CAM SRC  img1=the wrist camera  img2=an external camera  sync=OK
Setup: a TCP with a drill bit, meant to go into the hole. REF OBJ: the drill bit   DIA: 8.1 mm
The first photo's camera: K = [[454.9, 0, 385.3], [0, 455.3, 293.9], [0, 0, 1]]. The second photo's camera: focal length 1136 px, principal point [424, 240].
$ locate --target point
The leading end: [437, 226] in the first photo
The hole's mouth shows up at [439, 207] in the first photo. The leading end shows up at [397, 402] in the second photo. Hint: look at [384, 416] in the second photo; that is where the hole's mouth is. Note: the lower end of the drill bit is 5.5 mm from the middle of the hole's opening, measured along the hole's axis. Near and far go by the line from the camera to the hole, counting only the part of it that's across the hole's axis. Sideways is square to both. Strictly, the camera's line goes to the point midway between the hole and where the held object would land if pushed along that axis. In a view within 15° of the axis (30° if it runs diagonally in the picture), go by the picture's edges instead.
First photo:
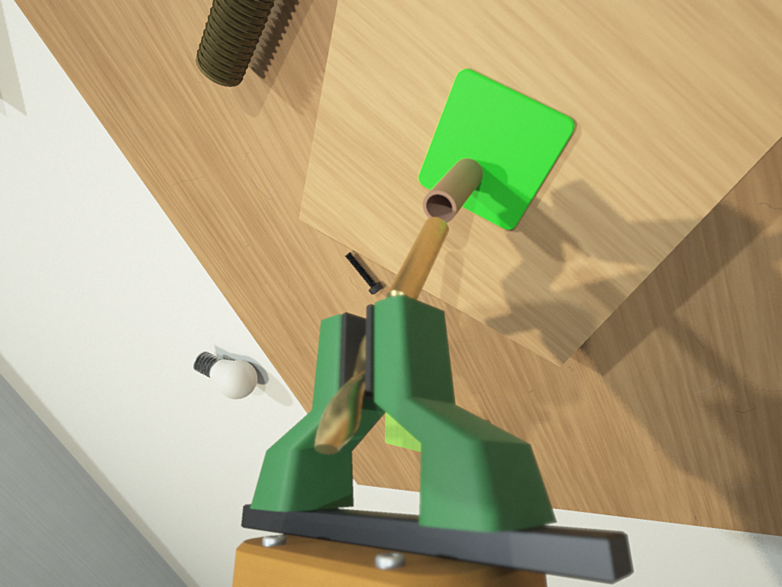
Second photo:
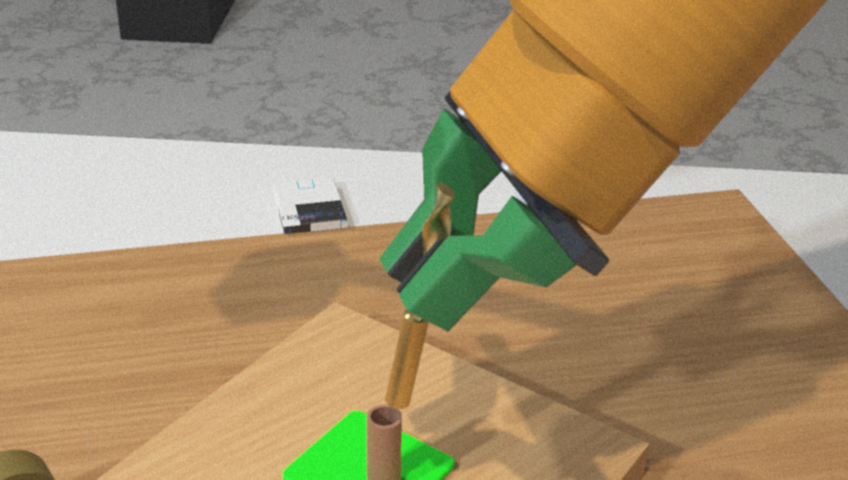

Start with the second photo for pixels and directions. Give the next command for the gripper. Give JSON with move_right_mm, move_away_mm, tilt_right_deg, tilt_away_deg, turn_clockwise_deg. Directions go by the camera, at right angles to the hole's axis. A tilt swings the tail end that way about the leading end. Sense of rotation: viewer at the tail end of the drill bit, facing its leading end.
{"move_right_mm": -4.0, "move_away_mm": -0.4, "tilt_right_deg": -9, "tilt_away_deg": -1, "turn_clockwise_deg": 0}
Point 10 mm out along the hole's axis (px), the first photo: [427, 221]
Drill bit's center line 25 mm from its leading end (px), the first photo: [411, 278]
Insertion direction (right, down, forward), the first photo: [0.43, -0.55, 0.71]
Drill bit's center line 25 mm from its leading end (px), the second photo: [411, 339]
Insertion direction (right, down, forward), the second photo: [-0.02, 0.84, 0.54]
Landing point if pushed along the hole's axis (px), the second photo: [396, 415]
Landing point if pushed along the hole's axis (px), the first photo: [443, 218]
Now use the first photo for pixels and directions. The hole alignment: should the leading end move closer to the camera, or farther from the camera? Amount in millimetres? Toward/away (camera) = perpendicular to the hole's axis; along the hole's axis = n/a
2.3 mm closer
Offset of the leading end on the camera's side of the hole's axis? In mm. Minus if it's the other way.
-2.3
